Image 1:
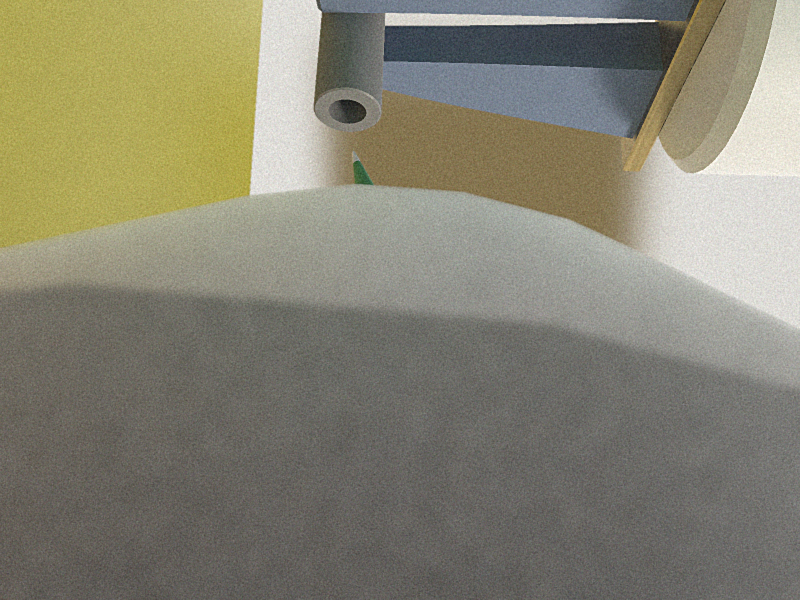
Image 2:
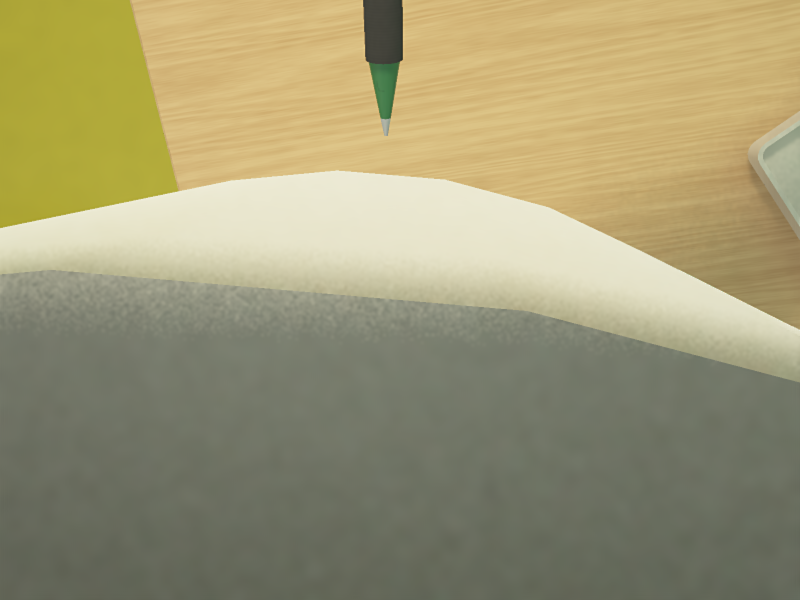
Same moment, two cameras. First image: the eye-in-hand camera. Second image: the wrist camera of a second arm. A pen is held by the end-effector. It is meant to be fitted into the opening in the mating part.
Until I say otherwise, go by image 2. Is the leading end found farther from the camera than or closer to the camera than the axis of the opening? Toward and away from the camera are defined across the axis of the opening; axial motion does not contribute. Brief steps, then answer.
Image 2: leading end at (386, 135), opening at (395, 190)
Image 1: leading end at (353, 151), opening at (347, 111)
Let g be the gap along the axis, d the offset away from image 2's camera, and s the offset to the right in image 2
s ≈ -1.7 mm
In image 2 it looks 10.8 mm out along the axis: 0.99 g + 0.13 d = 10.8
In image 1 it looks 2.1 mm across the axis (right is positive): -0.97 d - 0.23 s = 2.1
Solving: g = 11.1 mm, d = -1.8 mm
Answer: closer
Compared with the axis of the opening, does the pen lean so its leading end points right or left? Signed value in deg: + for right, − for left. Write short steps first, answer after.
Leading end at (386, 135)
10 mm back along its center line: (384, 84)
If it were straight, that would be at (385, 82)
The difference has a component of 0.4 px left
At about 5.22 px/mm, that's 0.4 / 5.22 = 0.1 mm
Its back end leans asin(0.1 / 10) = 1° that way, so its leading end points right
Answer: +1
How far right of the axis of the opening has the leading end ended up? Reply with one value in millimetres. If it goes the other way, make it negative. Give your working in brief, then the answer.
Leading end at (386, 135), opening at (395, 190)
Gap along the axis ≈ 11.1 mm
Pushed straight in, it lands at (386, 192)
Its miss has a component of 8.4 px left
Scale that way ≈ 4.89 px/mm
Offset = 8.4 / 4.89 = 1.7 mm
Answer: -1.7
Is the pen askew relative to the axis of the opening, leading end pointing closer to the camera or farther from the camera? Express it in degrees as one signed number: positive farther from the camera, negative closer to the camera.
+18
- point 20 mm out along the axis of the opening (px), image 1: (343, 178)
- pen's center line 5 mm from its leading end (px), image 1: (358, 167)
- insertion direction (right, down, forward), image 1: [0.02, -0.93, 0.37]
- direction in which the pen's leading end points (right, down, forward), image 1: [-0.29, -0.88, 0.38]
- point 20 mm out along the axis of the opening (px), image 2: (394, 88)
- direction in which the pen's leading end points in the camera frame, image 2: [0.01, 0.82, 0.57]
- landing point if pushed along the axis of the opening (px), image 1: (355, 115)
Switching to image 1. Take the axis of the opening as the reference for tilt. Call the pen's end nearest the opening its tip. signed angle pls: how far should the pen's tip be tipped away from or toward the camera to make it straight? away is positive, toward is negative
-4°
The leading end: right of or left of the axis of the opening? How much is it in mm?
right, 2.1 mm
